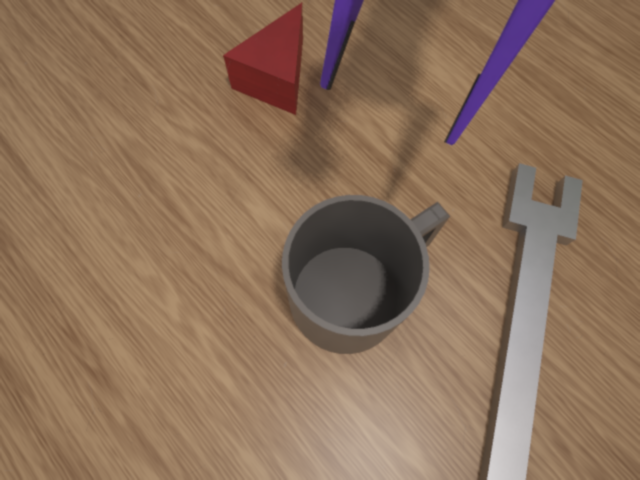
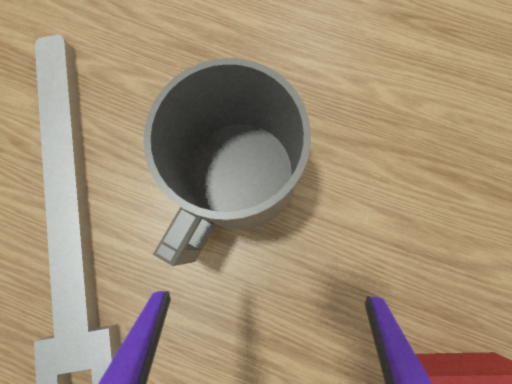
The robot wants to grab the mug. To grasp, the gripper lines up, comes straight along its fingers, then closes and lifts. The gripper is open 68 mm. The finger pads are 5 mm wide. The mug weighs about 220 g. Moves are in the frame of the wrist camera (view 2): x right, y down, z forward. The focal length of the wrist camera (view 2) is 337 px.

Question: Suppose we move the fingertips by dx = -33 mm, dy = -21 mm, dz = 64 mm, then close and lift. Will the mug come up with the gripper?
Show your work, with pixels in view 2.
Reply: Open fingertips: (139, 220) and (265, 222)
Their height above the table: 62 mm
Way in: clear.
The fingers overlap it by 20 mm from their tips.
Width at the pads: 16 mm
Once gripped, the pads press on it head-on.
Weight: about 220 g
Center of mass: (231, 169)
The pads can hold that.
Answer: Yes

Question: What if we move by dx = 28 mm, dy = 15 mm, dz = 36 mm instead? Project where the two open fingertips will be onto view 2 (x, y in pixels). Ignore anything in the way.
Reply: (251, 304) and (401, 308)

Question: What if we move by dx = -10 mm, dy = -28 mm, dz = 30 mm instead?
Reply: (164, 211) and (318, 213)

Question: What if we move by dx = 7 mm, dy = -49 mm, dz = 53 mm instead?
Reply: (211, 166) and (345, 168)

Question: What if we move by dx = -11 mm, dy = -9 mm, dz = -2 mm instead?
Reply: (138, 271) and (336, 276)
